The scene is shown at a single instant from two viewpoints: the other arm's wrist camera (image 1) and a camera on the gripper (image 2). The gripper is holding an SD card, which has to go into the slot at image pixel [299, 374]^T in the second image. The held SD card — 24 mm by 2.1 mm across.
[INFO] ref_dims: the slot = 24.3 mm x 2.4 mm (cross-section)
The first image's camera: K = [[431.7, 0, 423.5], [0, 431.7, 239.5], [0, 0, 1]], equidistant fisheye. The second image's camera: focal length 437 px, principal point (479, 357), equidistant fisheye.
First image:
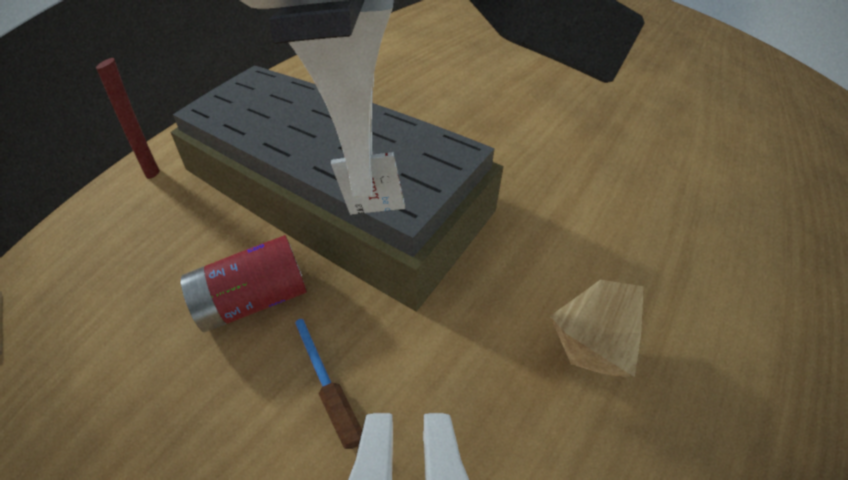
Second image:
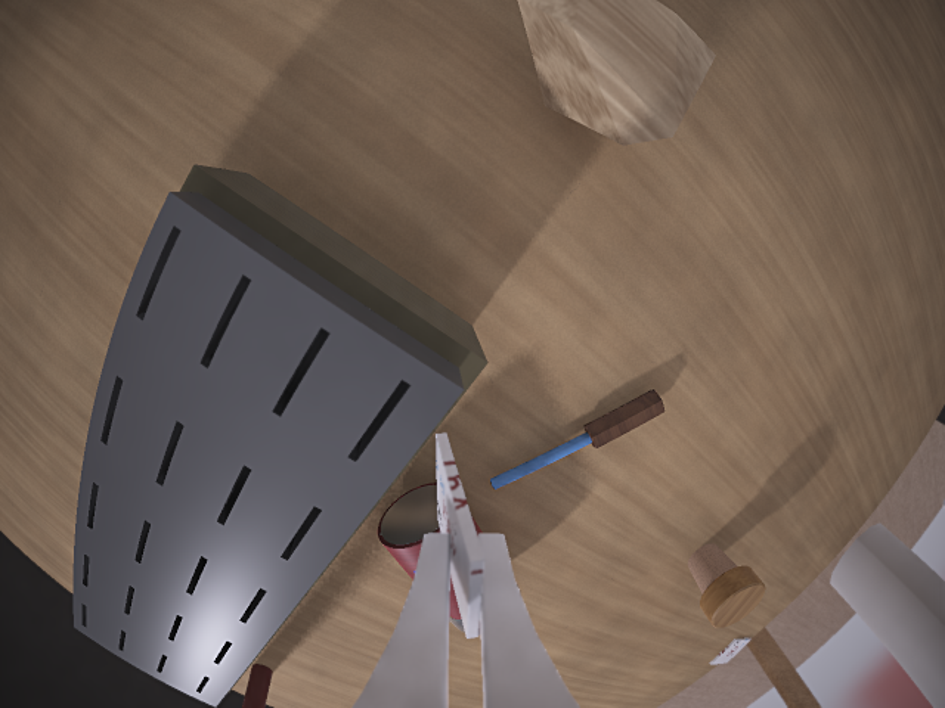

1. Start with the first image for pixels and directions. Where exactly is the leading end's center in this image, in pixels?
(377, 209)

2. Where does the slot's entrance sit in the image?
(420, 182)

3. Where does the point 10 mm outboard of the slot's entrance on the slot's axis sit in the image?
(420, 167)

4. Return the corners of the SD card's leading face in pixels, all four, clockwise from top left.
(350, 210), (404, 205), (404, 208), (350, 214)

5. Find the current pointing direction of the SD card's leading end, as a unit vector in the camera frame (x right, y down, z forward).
[0.10, 0.56, 0.82]

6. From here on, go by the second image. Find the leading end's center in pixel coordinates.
(441, 478)

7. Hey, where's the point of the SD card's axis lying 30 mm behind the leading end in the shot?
(472, 595)

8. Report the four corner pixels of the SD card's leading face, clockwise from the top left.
(435, 433), (446, 432), (446, 516), (437, 517)

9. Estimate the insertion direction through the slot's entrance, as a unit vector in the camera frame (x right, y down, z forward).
[-0.12, -0.32, 0.94]

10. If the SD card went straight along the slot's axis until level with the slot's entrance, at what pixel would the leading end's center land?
(439, 449)

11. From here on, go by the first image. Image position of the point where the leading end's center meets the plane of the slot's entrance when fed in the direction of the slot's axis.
(379, 228)

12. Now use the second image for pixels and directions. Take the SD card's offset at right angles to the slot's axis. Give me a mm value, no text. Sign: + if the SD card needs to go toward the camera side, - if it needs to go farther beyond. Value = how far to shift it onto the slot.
10

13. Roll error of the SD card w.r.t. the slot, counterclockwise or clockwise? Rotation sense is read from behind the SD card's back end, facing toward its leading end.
Counterclockwise

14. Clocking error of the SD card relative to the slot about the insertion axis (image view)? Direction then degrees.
CCW 36 deg

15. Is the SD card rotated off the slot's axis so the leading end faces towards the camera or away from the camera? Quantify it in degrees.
Towards, 5°

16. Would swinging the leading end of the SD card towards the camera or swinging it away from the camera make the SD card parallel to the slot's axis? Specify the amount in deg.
Away, 5°

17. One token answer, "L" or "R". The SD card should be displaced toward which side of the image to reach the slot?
L

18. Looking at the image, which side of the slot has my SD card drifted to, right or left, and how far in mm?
Right, 35 mm

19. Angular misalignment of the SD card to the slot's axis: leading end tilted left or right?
Left

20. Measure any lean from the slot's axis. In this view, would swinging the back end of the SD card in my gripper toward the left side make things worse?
No
